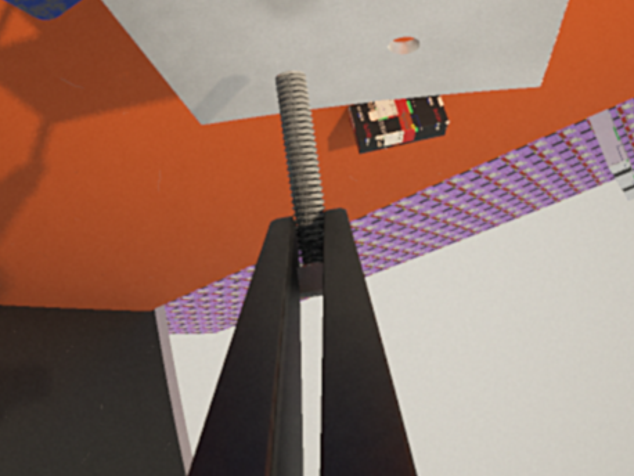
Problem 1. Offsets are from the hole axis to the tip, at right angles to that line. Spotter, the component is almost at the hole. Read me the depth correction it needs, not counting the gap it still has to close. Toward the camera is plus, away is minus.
-9.9 mm

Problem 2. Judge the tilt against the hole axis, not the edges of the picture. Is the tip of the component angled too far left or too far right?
Too far left

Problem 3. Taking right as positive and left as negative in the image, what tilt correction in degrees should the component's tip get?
4.0°

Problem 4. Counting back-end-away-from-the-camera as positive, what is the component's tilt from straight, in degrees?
7.6 degrees

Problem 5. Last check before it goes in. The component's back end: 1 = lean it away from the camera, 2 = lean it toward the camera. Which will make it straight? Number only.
2

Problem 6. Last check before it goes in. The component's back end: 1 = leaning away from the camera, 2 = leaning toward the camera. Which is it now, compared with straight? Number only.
1

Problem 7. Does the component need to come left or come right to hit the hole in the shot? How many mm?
Right, 30.2 mm
